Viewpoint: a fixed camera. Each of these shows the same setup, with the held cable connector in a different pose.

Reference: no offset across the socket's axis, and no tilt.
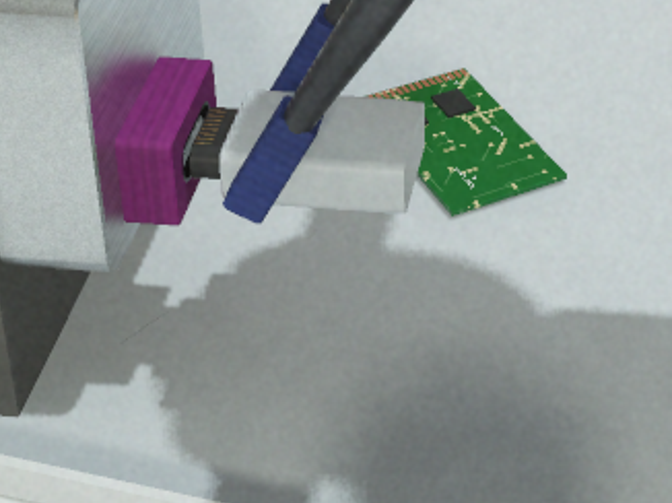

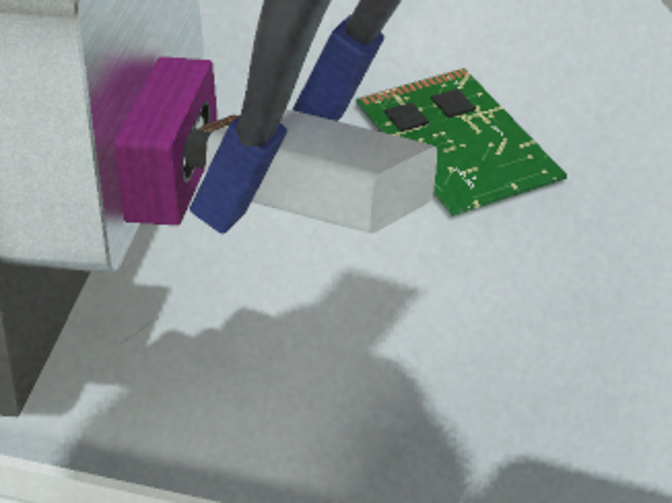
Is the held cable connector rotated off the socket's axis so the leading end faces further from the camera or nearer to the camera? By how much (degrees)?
Further, 17°
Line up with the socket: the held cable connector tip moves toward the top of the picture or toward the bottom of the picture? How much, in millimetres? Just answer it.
Down, 0.6 mm
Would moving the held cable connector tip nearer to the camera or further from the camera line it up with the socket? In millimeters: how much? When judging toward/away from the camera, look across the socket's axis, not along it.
Further, 8.8 mm
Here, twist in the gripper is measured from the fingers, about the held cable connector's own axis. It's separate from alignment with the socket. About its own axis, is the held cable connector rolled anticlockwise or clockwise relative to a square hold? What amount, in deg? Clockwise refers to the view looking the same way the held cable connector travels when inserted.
Clockwise, 18°
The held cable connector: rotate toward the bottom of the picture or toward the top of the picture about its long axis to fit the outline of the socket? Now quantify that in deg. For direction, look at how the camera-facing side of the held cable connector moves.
Down, 18°
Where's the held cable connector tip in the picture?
(211, 139)
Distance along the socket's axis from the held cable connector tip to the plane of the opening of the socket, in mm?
5.4 mm

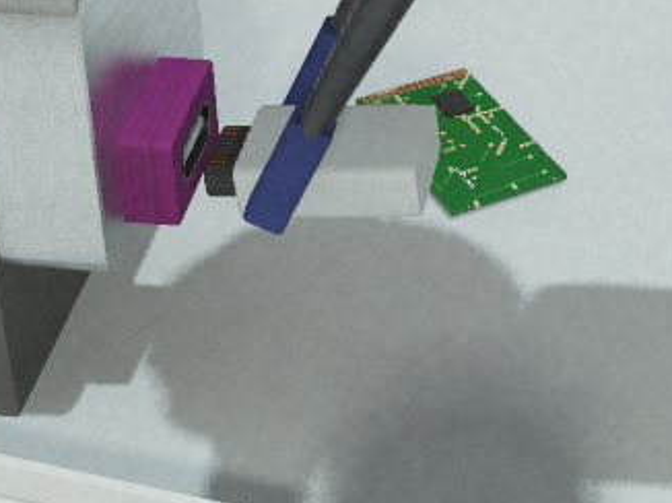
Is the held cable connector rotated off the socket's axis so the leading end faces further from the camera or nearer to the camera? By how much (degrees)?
Further, 3°
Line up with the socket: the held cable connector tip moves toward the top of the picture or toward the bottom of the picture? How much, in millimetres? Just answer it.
Up, 3.8 mm
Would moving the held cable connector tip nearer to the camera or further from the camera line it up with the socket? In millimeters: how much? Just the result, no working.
Nearer, 2.6 mm
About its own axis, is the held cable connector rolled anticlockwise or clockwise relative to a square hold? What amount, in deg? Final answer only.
Anticlockwise, 2°
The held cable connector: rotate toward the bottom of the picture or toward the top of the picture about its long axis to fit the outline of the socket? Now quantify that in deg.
0°
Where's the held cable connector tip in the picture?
(217, 160)
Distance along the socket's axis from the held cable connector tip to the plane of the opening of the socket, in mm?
4.2 mm

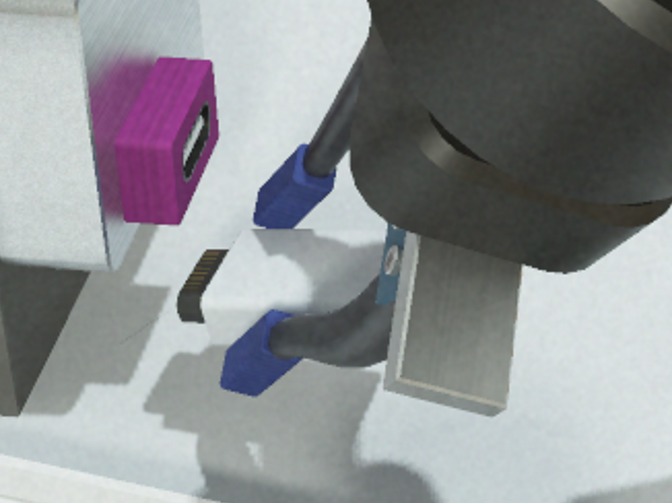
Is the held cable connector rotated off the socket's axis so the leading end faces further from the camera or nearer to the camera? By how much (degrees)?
Further, 11°
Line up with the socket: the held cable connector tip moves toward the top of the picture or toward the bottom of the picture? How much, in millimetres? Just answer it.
Up, 30.5 mm
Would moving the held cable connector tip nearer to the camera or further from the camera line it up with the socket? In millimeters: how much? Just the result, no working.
Nearer, 4.9 mm
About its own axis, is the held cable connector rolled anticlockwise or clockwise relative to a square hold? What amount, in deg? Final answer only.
Clockwise, 29°
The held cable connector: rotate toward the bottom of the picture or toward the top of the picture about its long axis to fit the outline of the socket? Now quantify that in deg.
Down, 1°
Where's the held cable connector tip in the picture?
(195, 285)
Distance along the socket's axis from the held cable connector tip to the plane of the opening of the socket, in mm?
1.6 mm

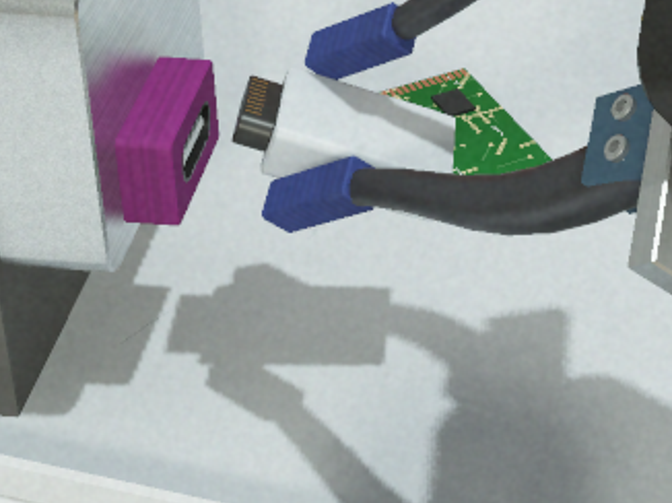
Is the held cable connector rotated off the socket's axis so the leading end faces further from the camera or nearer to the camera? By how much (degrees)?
Nearer, 16°
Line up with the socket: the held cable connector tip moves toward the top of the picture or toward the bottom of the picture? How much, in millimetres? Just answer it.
Down, 7.7 mm
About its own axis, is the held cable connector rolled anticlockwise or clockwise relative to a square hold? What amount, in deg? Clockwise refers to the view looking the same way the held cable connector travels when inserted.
Clockwise, 30°
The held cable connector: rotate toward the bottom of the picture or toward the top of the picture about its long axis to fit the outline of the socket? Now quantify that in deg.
Down, 2°
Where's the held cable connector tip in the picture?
(241, 108)
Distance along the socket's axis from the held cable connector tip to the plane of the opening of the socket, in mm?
9.0 mm
